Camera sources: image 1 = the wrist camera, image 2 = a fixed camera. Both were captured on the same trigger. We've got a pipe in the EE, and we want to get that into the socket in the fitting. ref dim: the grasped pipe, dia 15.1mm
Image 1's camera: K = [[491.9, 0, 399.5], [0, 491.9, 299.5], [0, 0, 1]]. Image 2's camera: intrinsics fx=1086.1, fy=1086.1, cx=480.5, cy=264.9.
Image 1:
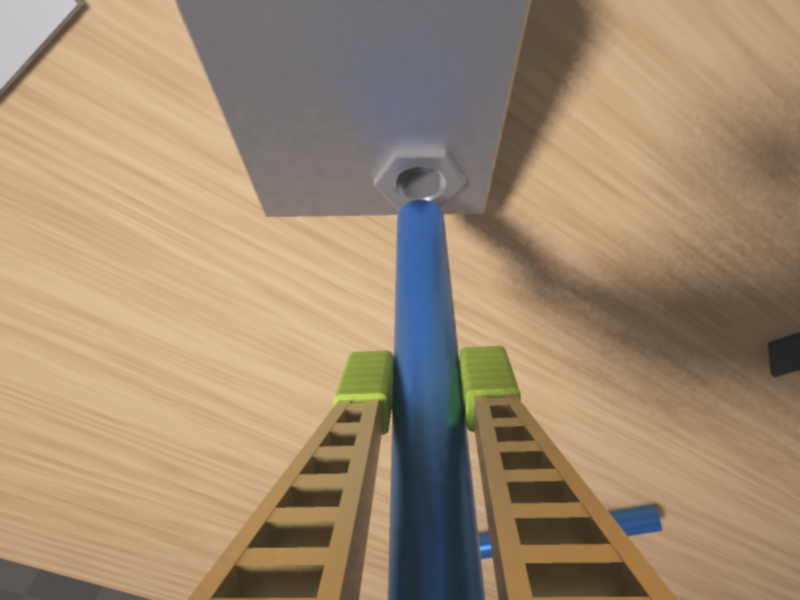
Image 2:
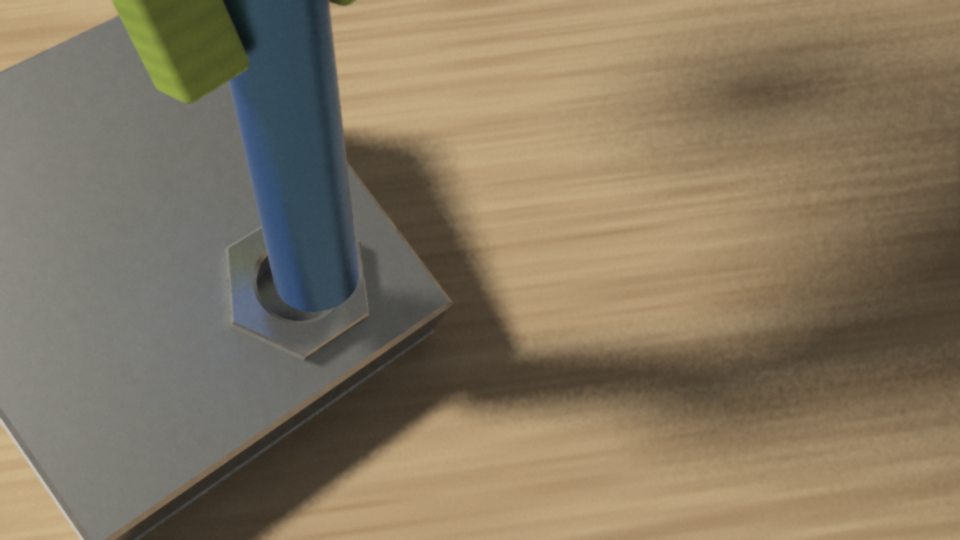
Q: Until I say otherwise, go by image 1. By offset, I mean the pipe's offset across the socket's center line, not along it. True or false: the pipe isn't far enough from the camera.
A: False
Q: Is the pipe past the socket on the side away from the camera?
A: Yes
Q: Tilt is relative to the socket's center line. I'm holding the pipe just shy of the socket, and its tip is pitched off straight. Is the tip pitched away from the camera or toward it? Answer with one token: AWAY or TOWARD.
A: AWAY
